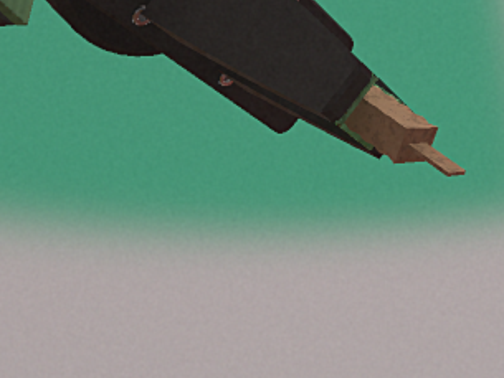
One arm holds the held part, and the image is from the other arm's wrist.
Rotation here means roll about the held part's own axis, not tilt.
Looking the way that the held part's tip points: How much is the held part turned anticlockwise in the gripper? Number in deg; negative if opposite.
-28
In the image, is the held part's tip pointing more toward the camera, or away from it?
toward
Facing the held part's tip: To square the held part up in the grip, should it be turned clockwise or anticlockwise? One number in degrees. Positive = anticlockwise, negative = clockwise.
-28
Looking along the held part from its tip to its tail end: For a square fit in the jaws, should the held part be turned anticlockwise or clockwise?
clockwise
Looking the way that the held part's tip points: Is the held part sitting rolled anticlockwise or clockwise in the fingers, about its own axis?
clockwise
